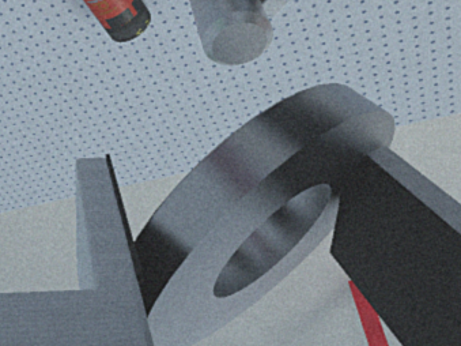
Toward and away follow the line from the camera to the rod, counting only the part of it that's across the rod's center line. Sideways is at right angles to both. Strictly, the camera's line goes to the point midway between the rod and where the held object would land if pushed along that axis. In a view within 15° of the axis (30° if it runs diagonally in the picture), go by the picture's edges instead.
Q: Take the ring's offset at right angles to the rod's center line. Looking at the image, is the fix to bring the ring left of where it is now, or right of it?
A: The fix is to bring it right.
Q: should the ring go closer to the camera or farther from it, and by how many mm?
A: closer to the camera, 7 mm
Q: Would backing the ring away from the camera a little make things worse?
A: Yes
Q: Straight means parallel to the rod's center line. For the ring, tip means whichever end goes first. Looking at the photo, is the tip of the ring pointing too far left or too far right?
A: It's pointing too far left.
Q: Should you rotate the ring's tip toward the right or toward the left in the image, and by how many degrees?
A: Toward the right, 31°
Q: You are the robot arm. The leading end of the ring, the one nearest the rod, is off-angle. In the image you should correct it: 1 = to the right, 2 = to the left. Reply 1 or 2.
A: 1
